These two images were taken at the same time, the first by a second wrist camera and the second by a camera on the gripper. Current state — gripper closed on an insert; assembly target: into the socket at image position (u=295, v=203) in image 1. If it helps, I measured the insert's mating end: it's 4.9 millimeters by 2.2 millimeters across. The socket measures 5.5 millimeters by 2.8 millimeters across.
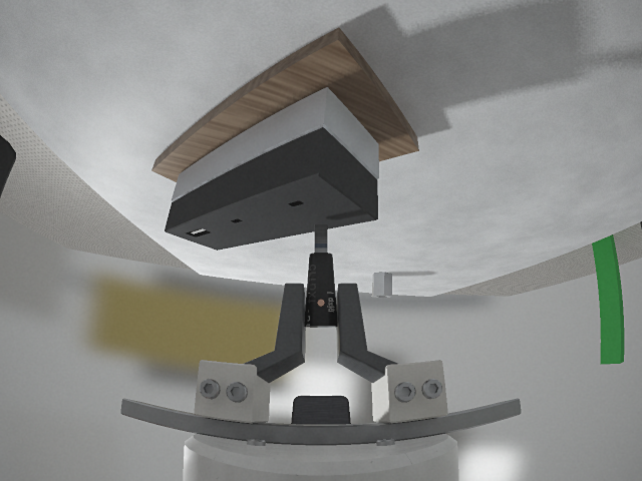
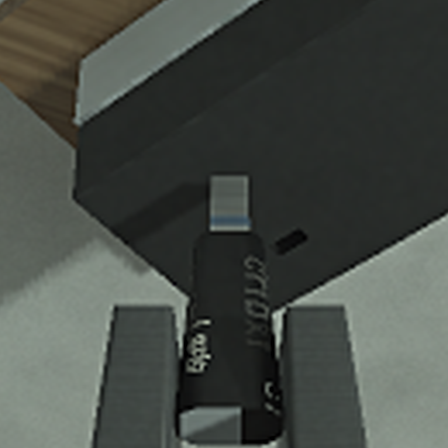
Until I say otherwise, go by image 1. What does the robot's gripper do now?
Swing the insert's rear end 4 deg to the left and 3 deg further from the camera, pivoting on its tip. Turn it 37 deg anticlockwise, as seen from its rear end. Move the insert 10 mm to the left and 13 mm nearer to the camera. Then push it straight in.
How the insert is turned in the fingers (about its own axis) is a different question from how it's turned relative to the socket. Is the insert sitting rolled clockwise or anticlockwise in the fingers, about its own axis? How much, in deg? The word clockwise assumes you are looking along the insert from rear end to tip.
Unclear from this view: probably between 20 deg clockwise and 12 deg anticlockwise. I'd look again from closer, or from another side.
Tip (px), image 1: [320, 225]
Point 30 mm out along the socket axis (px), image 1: [286, 290]
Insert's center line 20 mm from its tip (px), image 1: [320, 276]
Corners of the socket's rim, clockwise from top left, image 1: [287, 203], [299, 200], [304, 203], [292, 206]
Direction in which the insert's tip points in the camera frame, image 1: [0.00, -0.94, 0.35]
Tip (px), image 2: [229, 181]
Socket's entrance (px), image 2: [289, 242]
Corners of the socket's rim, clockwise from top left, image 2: [268, 246], [299, 228], [309, 238], [278, 256]
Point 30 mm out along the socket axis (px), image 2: [318, 409]
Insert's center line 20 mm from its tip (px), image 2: [229, 296]
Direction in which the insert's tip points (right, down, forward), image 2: [0.00, -0.65, 0.76]
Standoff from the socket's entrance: 2 mm
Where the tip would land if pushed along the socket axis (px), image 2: [227, 171]
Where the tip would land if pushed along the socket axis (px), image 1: [321, 220]
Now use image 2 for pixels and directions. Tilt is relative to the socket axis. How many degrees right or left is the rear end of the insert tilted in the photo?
5° left.
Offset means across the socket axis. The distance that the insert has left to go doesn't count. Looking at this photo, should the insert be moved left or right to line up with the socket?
It should be moved right.
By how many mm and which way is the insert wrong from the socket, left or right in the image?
7 mm left
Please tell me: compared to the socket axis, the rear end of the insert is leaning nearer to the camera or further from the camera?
Further
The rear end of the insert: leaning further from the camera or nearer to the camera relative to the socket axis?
Further
